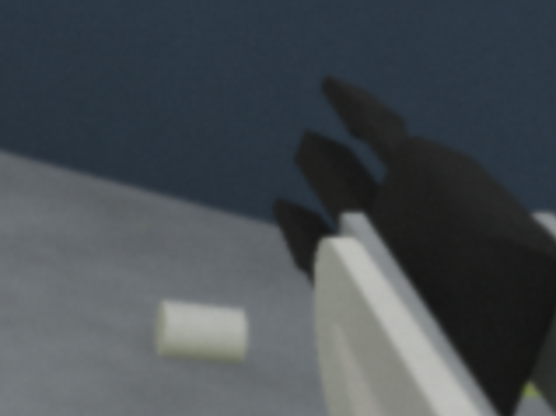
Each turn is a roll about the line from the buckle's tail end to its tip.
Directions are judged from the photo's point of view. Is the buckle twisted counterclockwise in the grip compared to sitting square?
No
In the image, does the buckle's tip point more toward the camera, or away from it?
Away
